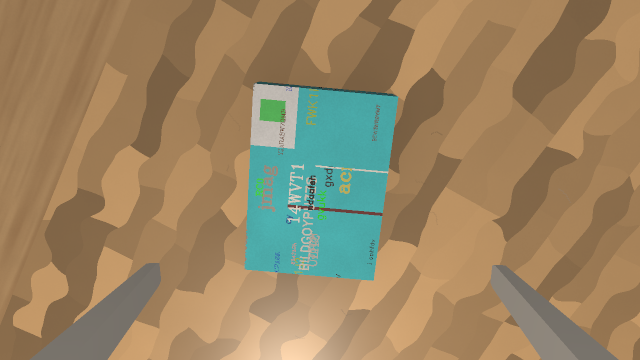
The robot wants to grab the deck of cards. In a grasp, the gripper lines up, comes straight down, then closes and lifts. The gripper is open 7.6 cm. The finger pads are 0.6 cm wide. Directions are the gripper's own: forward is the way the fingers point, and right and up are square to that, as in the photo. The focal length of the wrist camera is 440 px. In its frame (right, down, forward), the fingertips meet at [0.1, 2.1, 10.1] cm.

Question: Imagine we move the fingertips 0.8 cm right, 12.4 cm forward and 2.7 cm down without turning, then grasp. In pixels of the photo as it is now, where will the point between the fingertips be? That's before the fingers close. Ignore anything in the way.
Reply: [340, 208]

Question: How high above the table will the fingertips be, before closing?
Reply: 0.7 cm

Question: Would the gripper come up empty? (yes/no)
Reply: yes

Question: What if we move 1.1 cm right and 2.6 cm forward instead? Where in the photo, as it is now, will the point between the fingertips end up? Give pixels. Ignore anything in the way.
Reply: [364, 230]

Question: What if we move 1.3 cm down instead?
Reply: [324, 323]
